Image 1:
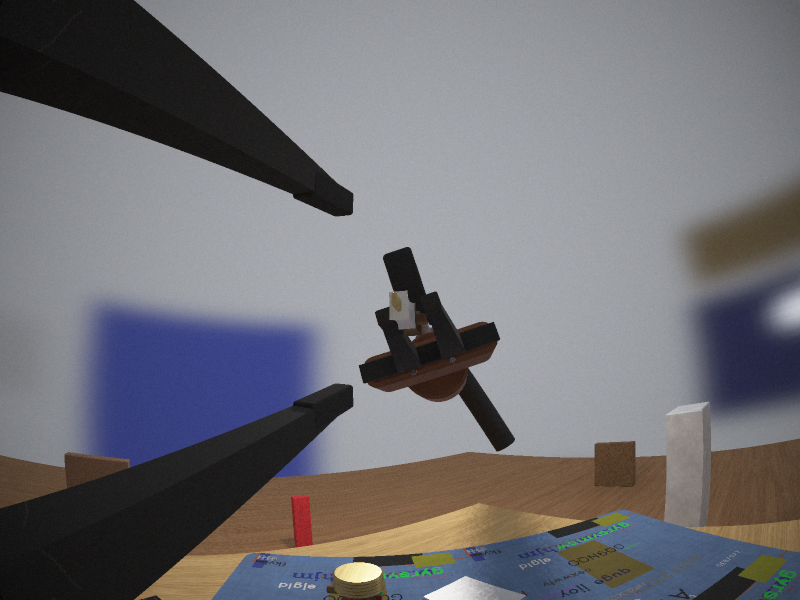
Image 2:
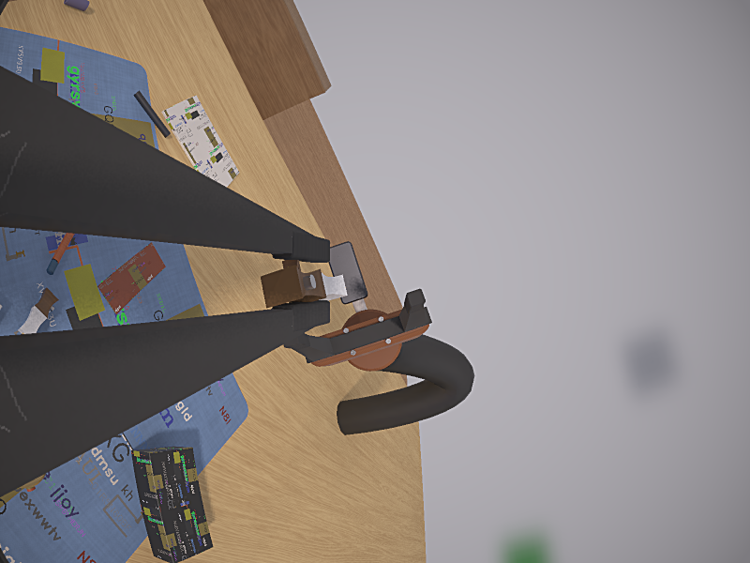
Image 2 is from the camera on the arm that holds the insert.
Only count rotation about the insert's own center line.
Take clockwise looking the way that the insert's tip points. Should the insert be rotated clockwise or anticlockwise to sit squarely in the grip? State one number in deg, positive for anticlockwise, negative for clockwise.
-15
